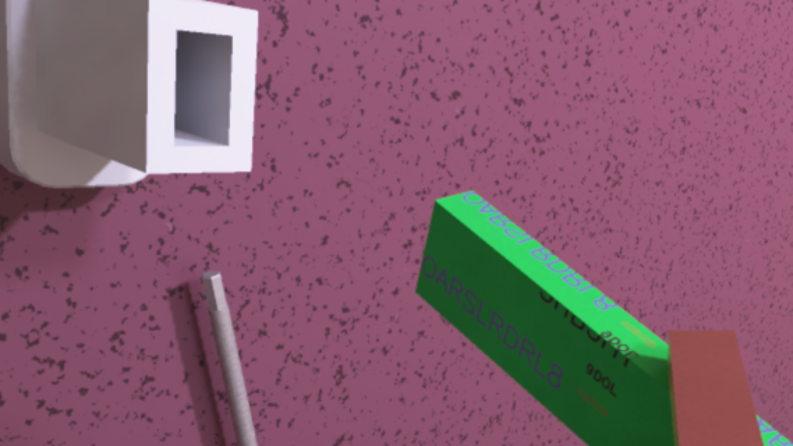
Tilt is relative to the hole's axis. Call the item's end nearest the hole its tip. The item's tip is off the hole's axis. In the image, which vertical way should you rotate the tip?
Down

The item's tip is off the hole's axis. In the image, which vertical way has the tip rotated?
Up

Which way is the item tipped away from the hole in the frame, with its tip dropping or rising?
rising

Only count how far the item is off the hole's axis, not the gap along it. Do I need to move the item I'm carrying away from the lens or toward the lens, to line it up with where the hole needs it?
I need to move it toward the lens.

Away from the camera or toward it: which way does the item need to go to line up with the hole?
toward

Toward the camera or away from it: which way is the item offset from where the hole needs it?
Away

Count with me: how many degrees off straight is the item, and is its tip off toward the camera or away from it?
6 degrees, toward the camera.

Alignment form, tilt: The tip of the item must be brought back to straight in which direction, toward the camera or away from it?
The tip must be brought back 6° away from the camera.

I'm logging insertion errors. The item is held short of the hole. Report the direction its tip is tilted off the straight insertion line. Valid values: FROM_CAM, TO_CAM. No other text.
TO_CAM

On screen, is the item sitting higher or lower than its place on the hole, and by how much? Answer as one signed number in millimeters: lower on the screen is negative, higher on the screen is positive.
-13 mm

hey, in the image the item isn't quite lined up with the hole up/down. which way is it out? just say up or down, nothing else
down

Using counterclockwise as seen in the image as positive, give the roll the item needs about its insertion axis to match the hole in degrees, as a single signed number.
-10

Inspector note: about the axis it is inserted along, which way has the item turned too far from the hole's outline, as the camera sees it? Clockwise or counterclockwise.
counterclockwise
